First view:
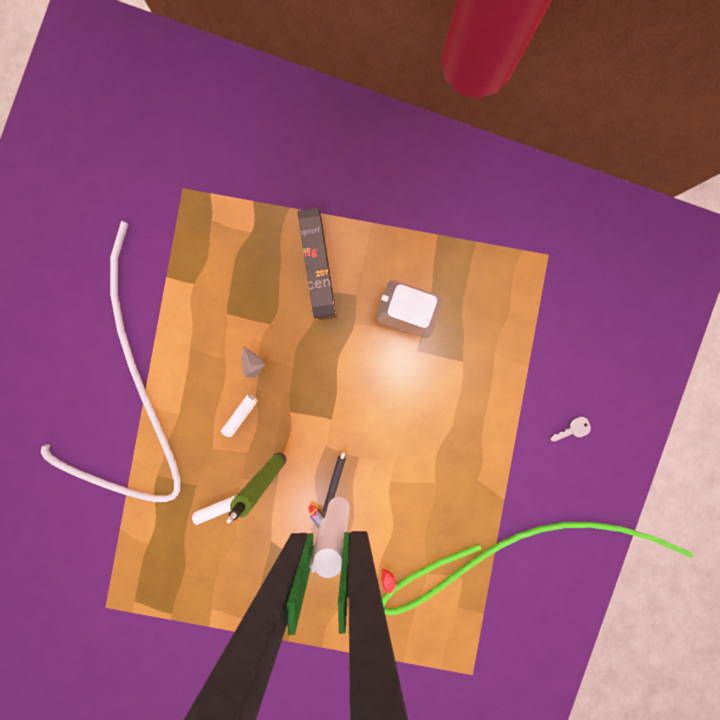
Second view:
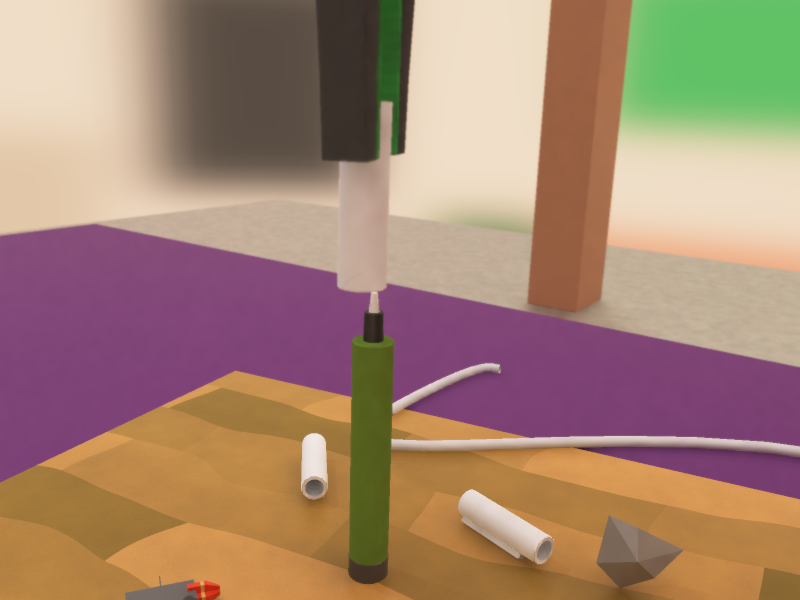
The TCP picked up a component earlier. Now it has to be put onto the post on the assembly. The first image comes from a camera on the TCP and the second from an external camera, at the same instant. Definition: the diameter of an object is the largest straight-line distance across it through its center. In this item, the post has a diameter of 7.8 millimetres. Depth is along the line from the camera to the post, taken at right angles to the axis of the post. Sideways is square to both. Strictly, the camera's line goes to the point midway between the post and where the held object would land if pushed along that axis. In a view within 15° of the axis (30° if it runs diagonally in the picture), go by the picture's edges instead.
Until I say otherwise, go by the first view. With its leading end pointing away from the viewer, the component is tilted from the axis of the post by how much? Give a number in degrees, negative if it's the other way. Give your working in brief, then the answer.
Leading end at [338, 507]
30 mm back along its center line: [332, 539]
If it were straight, that would be at [334, 539]
The difference has a component of 0.9 px away from the viewer
At about 2.07 px/mm, that's 0.9 / 2.07 = 0.4 mm
Its tail end leans asin(0.4 / 30) = 1° that way, so its leading end points toward the viewer
Answer: -1

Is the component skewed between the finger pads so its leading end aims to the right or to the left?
right

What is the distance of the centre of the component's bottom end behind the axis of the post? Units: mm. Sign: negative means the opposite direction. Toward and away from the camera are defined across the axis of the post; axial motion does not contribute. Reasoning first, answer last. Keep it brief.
The first view: leading end at [338, 507], post at [228, 521]
The second view: leading end at [361, 287], post at [374, 292]
Let g be the gap along the axis, d the offset away from the first view's camera, and s the offset to the right in the first view
s ≈ 57.1 mm
In the first view it looks -38.4 mm out along the axis: 0.59 g + 0.79 d - 0.17 s = -38.4
In the second view it looks 1.3 mm out along the axis: 0.97 g + 0.18 d - 0.18 s = 1.3
Solving: g = 21.7 mm, d = -52.5 mm
Answer: -52.5

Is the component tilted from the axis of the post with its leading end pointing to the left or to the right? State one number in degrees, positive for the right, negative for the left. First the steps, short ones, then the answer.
Leading end at [338, 507]
30 mm back along its center line: [332, 539]
If it were straight, that would be at [334, 539]
The difference has a component of 1.4 px to the left
At about 2.07 px/mm, that's 1.4 / 2.07 = 0.7 mm
Its tail end leans asin(0.7 / 30) = 1° that way, so its leading end points to the right
Answer: 1

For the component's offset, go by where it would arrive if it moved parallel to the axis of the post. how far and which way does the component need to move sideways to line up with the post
57.1 mm left

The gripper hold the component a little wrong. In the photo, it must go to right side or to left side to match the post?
Left side

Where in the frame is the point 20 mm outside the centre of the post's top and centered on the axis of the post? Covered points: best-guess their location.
[213, 540]

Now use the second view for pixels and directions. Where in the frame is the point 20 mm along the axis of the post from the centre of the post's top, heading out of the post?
[375, 238]

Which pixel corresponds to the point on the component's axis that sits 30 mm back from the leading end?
[364, 168]

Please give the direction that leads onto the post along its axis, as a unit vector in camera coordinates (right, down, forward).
[-0.03, 0.97, 0.26]

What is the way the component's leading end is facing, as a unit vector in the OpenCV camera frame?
[-0.04, 0.97, 0.23]

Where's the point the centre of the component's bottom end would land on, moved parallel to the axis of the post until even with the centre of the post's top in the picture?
[360, 366]

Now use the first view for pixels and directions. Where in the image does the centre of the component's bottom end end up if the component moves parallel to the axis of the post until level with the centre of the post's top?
[341, 490]
